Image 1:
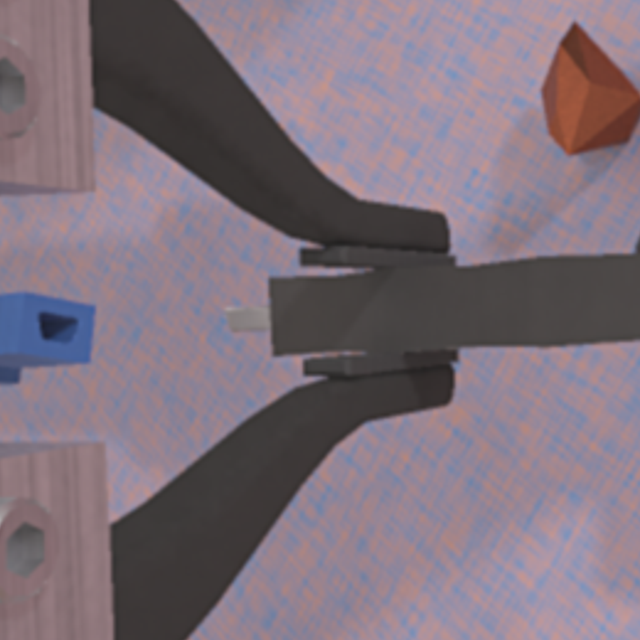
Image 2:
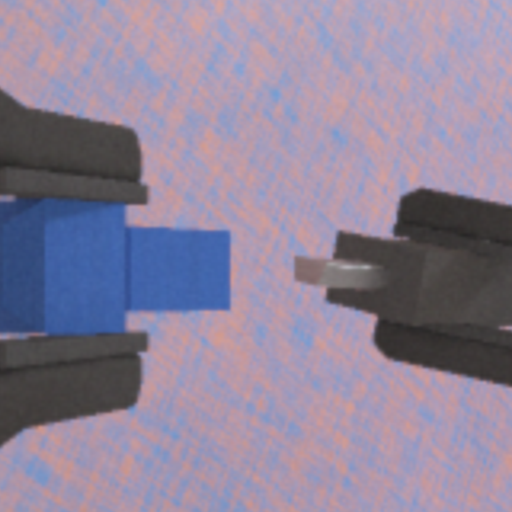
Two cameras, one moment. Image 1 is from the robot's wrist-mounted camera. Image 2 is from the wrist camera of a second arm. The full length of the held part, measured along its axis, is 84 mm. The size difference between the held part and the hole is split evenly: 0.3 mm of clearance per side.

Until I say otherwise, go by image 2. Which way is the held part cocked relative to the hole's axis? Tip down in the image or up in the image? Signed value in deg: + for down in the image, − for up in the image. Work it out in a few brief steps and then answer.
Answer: Tip at (308,271)
30 mm back along its center line: (475,283)
If it were straight, that would be at (466,275)
The difference has a component of 8.6 px down in the image
At about 8.9 px/mm, that's 8.6 / 8.9 = 1.0 mm
Its rear end leans asin(1.0 / 30) = 2° that way, so its tip points up in the image
Final answer: -2
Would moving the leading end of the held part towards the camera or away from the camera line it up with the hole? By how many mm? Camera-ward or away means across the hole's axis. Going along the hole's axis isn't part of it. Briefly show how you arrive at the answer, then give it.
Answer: Image 2: tip at (308,271), hole at (190,271)
Image 1: tip at (241,319), hole at (58,328)
Let g be the gap along the axis, d the offset away from image 2's camera, and s the offset downward in image 2
s ≈ -0.2 mm
In image 2 it looks 11.1 mm out along the axis: 0.64 g - 0.77 d = 11.1
In image 1 it looks 16.4 mm out along the axis: 0.58 g + 0.79 d - 0.19 s = 16.4
Solving: g = 22.4 mm, d = 4.2 mm
Final answer: Towards, 4.2 mm
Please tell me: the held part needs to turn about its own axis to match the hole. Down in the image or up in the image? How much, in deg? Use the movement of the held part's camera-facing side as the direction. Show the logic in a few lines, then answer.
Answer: Across its tip, its midline runs from (305,284) to (310,259)
Matched to the hole, that would run from (307,284) to (308,259)
So it's rolled about 11° down in the image
Final answer: Up, 11 degrees
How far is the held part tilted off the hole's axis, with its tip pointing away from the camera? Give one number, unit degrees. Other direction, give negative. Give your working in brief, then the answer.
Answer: Tip at (308,271)
30 mm back along its center line: (475,283)
If it were straight, that would be at (466,275)
The difference has a component of 9.8 px towards the camera
At about 7.69 px/mm, that's 9.8 / 7.69 = 1.3 mm
Its rear end leans asin(1.3 / 30) = 2° that way, so its tip points away from the camera
Final answer: 2
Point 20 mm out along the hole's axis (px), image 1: (190,316)
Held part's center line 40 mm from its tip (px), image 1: (554,302)
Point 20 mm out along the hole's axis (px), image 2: (330,273)
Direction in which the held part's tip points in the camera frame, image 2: [-0.50, -0.04, -0.87]
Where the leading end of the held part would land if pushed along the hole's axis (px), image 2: (150,268)
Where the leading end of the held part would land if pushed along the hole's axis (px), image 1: (94,332)
